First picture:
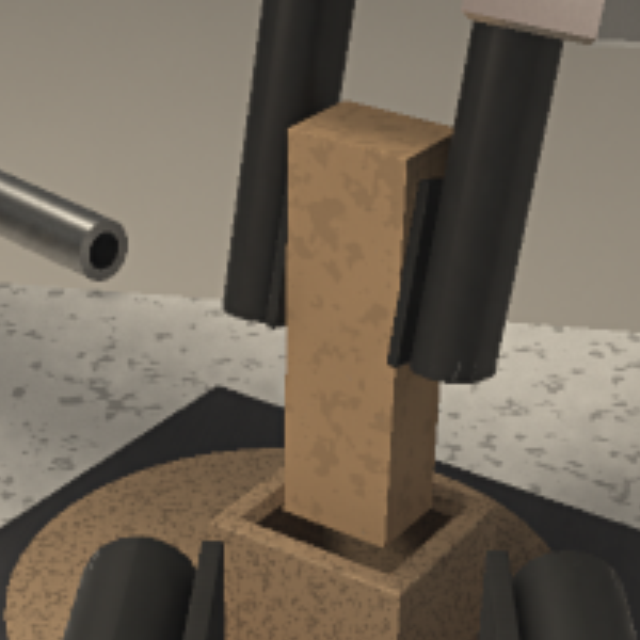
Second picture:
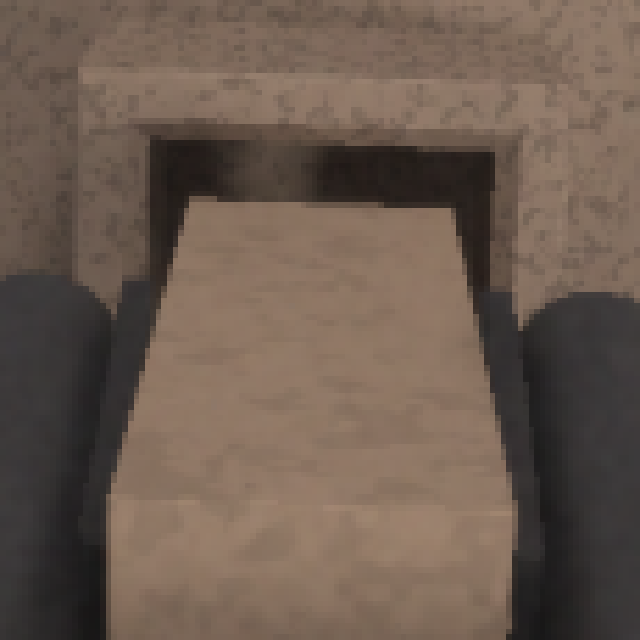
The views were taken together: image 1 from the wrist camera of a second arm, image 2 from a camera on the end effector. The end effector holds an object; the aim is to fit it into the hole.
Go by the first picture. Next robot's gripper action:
It's lined up and straight, so guide it straight in.
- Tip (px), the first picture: (357, 509)
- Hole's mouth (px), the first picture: (354, 512)
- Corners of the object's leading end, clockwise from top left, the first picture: (283, 510), (332, 472), (431, 507), (384, 548)
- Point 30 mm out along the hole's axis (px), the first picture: (361, 359)
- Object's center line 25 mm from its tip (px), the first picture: (363, 383)
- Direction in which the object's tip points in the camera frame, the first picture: [-0.04, 0.79, 0.61]
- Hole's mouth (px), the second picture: (317, 289)
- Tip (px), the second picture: (317, 302)
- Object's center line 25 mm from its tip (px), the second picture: (314, 396)
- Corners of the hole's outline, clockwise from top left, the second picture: (147, 143), (497, 154), (482, 432), (143, 420)
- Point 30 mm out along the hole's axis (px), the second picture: (316, 404)
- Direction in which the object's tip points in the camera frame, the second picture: [0.01, -0.33, 0.95]
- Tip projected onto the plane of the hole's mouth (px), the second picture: (317, 301)
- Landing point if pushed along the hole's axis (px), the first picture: (357, 509)
